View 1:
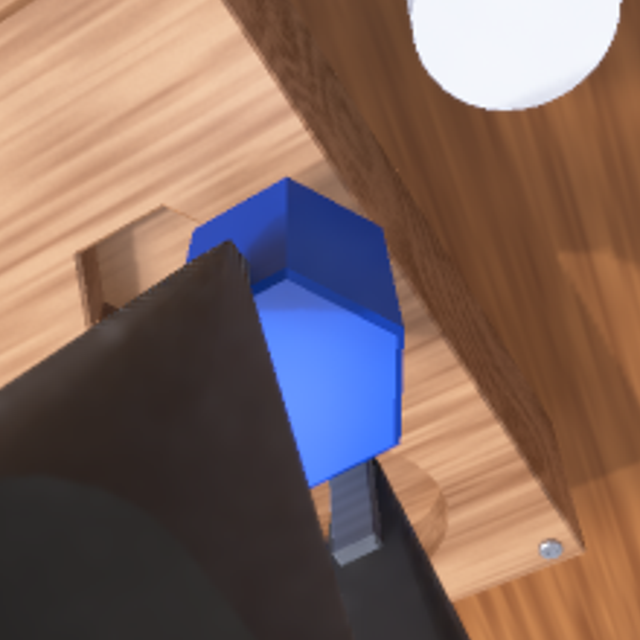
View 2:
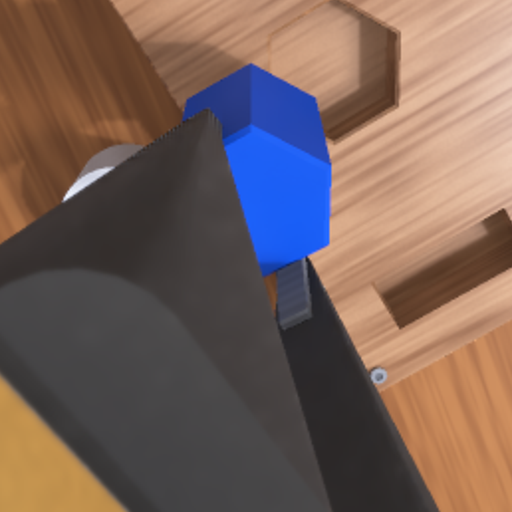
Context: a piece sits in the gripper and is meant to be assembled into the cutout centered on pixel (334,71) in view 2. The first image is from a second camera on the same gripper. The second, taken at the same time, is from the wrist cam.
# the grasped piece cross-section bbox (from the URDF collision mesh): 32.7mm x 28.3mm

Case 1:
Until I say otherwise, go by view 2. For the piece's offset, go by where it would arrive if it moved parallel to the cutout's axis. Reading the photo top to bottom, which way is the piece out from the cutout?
Toward the bottom
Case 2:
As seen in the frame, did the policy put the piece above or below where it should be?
Below
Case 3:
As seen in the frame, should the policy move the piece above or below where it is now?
Above
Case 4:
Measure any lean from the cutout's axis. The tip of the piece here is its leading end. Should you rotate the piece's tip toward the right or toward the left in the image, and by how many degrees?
Toward the left, 2°
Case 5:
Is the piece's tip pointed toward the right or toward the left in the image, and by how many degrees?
Toward the right, 2°
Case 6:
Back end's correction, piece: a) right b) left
a
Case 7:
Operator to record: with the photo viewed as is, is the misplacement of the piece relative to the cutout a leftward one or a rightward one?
Leftward
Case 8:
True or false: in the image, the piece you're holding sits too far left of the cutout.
True
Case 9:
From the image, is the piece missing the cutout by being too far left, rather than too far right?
Yes
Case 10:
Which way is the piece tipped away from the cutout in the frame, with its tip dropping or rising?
rising
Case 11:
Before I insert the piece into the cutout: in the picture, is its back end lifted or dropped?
Dropped
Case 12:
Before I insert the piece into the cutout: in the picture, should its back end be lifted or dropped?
Lifted
